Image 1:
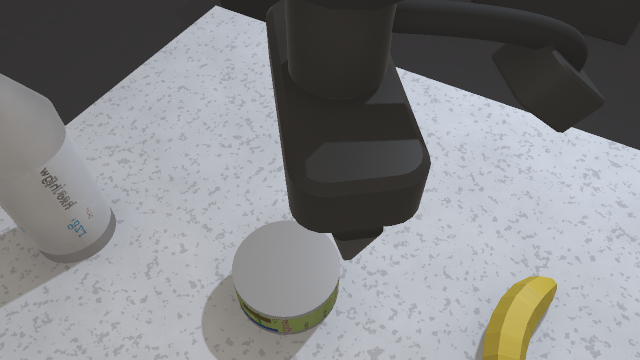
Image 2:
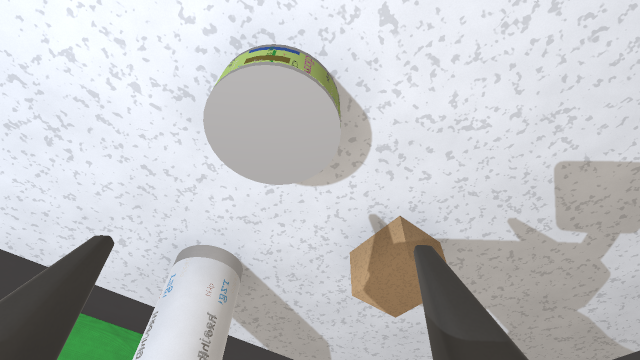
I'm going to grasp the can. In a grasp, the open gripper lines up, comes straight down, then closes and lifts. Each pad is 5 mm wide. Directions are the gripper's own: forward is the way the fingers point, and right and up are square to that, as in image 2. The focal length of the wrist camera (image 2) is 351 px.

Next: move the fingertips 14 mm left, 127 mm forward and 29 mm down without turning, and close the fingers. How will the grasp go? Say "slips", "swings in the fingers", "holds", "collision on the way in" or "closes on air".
holds

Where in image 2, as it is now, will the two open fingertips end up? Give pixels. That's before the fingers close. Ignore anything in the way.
[203, 120] and [348, 124]

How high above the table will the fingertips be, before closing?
25 mm

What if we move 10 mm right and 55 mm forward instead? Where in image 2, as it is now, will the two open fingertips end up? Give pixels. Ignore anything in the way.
[197, 143] and [413, 149]

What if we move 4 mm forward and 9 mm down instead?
[128, 251] and [406, 259]

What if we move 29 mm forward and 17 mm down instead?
[162, 212] and [393, 219]

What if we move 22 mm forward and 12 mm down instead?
[152, 216] and [397, 223]

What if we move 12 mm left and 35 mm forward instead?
[124, 171] and [365, 177]

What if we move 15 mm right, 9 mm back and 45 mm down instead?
[184, 341] and [435, 349]

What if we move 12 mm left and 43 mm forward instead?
[135, 158] and [364, 164]
